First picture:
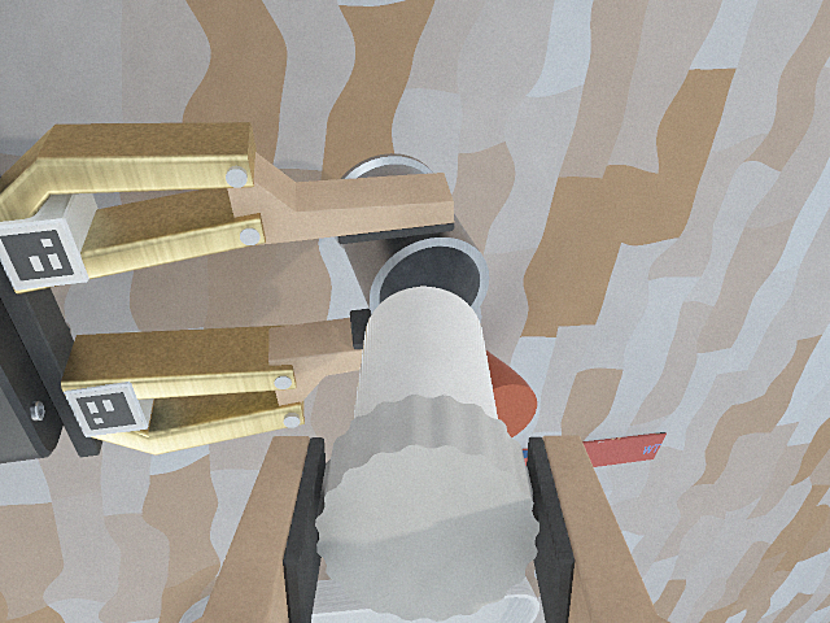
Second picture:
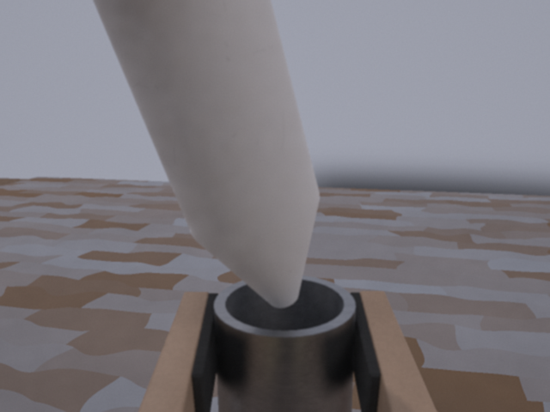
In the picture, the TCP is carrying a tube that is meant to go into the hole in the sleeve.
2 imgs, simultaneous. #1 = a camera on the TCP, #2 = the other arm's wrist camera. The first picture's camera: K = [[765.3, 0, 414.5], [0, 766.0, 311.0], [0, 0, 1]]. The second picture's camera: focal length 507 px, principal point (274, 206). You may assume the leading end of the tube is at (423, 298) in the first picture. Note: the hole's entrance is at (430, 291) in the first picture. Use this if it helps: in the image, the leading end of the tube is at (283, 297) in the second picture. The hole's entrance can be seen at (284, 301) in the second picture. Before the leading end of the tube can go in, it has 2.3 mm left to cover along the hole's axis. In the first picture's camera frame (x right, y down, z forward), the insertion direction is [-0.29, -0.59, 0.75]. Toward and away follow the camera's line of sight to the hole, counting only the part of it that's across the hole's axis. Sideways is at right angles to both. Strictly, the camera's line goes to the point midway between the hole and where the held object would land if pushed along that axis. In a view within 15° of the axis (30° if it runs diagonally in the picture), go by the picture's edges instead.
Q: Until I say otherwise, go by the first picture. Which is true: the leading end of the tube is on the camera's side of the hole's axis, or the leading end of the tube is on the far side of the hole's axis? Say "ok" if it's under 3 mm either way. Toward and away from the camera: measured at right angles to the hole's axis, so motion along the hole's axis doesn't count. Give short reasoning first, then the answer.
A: The first picture: tip at (423, 298), hole at (430, 291)
The second picture: tip at (283, 297), hole at (284, 301)
Let g be the gap along the axis, d the offset away from the first picture's camera, and s the offset to the right in the first picture
s ≈ -2.4 mm
In the first picture it looks 0.6 mm out along the axis: 0.65 g + 0.76 d + 0.01 s = 0.6
In the second picture it looks -0.2 mm across the axis (right is positive): 0.94 d - 0.34 s = -0.2
Solving: g = 2.2 mm, d = -1.1 mm
Answer: ok
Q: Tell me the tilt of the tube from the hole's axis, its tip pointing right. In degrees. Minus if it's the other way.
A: 10
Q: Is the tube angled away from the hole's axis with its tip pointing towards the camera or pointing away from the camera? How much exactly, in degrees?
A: Away, 19 degrees
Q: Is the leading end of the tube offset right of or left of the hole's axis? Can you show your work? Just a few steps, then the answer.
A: Tip at (423, 298), hole at (430, 291)
Gap along the axis ≈ 2.3 mm
Pushed straight in, it lands at (420, 293)
Its miss has a component of 9.7 px left
Scale that way ≈ 4.0 px/mm
Offset = 9.7 / 4.0 = 2.4 mm
Answer: Left
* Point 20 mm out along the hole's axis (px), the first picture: (456, 340)
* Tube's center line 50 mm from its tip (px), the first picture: (424, 405)
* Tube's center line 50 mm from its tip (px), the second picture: (211, 79)
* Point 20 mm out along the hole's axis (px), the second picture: (284, 216)
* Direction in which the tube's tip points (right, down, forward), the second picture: [0.25, 0.83, 0.50]
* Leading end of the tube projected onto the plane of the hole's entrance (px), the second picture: (283, 306)
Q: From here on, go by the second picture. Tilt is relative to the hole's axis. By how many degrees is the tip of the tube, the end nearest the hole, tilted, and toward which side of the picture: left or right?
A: 14° to the right
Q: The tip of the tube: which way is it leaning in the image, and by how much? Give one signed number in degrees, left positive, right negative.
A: -14°
